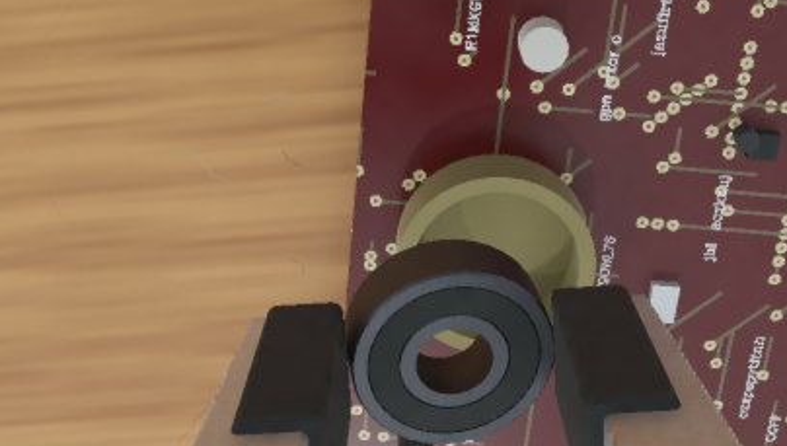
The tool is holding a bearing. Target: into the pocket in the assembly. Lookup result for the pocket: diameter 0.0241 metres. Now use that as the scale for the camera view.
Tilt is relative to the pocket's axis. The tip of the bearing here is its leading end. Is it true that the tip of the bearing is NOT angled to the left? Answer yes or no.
no
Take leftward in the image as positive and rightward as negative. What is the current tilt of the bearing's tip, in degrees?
8°
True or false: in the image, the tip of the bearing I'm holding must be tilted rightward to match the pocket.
True
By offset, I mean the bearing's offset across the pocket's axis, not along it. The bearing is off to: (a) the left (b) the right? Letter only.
a
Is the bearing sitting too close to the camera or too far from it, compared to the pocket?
Too close
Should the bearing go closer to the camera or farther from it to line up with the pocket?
Farther
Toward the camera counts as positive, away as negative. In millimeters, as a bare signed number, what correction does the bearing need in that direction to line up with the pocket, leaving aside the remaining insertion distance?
-10.2
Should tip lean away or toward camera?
away
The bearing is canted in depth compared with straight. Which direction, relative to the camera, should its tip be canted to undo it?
Away from the camera
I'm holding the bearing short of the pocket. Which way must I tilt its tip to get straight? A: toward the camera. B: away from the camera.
B
